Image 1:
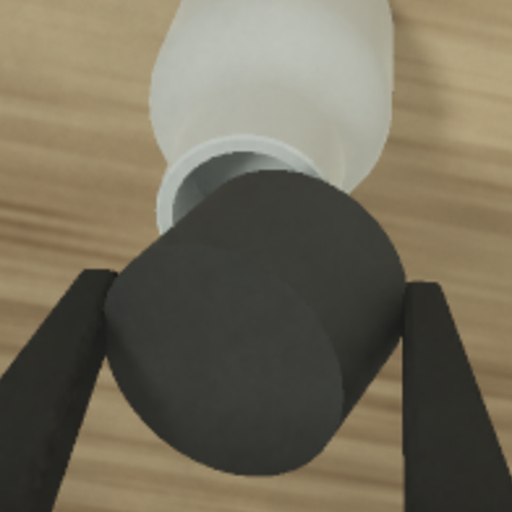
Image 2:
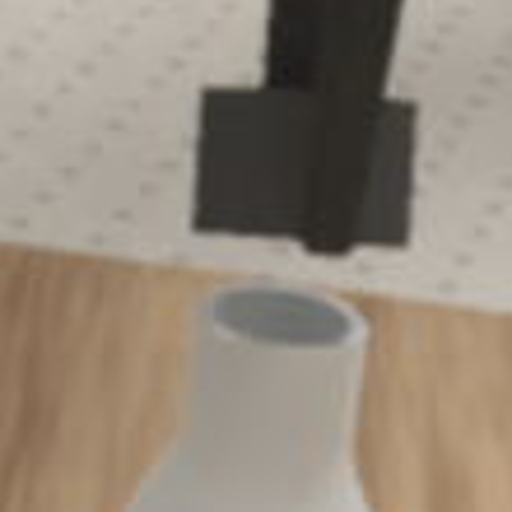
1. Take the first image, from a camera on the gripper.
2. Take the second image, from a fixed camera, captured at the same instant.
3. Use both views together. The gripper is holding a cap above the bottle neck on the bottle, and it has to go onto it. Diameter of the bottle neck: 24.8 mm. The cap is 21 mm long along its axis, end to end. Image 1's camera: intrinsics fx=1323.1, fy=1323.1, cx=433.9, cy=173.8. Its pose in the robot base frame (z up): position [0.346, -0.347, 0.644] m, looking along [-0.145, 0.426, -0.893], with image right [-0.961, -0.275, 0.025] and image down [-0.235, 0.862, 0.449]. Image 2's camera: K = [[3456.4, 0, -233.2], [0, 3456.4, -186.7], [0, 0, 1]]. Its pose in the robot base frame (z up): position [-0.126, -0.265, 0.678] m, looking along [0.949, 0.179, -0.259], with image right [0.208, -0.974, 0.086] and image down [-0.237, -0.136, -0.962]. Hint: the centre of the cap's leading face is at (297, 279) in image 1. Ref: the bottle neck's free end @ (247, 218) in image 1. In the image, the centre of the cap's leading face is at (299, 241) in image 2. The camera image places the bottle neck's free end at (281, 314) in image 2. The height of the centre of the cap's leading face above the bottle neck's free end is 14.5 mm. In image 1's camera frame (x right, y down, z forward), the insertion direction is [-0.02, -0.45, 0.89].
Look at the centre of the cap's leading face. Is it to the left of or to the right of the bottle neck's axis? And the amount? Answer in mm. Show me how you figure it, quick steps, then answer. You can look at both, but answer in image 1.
Leading end at (297, 279), bottle neck at (247, 218)
Gap along the axis ≈ 14.5 mm
Pushed straight on, it lands at (304, 223)
Its miss has a component of 56.8 px to the right
Scale that way ≈ 7.42 px/mm
Offset = 56.8 / 7.42 = 7.7 mm
Answer: 7.7 mm right
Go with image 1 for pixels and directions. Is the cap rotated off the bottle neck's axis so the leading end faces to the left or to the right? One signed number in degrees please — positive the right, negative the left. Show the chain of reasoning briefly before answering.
Leading end at (297, 279)
20 mm back along its center line: (221, 361)
If it were straight, that would be at (285, 371)
The difference has a component of 64.1 px to the left
At about 8.91 px/mm, that's 64.1 / 8.91 = 7.2 mm
Its tail end leans asin(7.2 / 20) = 21° that way, so its leading end points to the right
Answer: 21
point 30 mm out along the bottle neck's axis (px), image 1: (221, 343)
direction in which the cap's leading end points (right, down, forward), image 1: [0.34, -0.40, 0.85]
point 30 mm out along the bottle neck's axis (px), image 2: (307, 118)
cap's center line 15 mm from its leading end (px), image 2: (306, 134)
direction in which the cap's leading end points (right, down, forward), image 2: [-0.08, 0.99, -0.11]
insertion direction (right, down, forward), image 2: [-0.09, 0.96, 0.26]
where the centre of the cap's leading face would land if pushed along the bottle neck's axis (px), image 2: (286, 336)
